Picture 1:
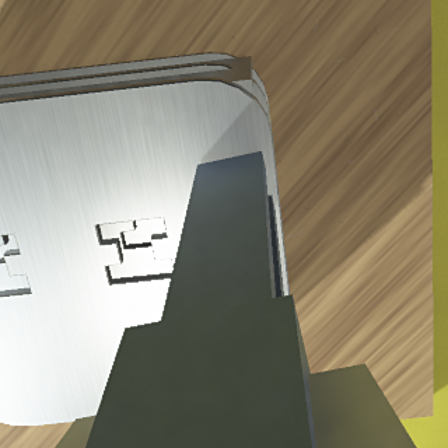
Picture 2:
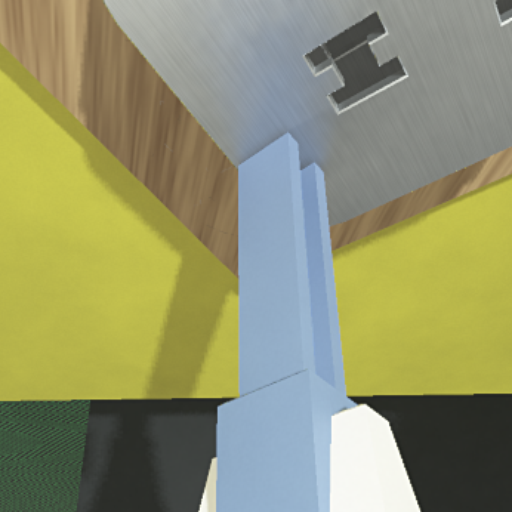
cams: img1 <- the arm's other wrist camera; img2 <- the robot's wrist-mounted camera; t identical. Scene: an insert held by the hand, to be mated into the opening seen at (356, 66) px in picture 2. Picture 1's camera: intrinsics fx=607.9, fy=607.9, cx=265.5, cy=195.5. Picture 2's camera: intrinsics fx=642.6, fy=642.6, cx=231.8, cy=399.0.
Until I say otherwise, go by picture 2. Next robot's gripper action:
Turn the insert 6° clockwise, as seen from its back end. Shift the insert 19.9 mm to the right and 24.1 mm toward the viewer. Then push it straight in.
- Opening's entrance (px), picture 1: (135, 252)
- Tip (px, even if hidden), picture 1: (237, 187)
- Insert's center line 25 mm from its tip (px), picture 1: (235, 231)
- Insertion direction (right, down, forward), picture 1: [-0.03, -0.38, 0.93]
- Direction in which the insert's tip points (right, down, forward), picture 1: [-0.03, -0.38, 0.93]
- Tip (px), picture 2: (280, 167)
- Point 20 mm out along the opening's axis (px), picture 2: (365, 125)
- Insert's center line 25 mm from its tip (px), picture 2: (284, 239)
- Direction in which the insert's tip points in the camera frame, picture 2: [0.00, -0.87, 0.50]
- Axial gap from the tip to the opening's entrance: 0.1 mm
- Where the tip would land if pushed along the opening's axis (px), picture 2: (280, 167)
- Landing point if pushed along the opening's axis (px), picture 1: (237, 186)
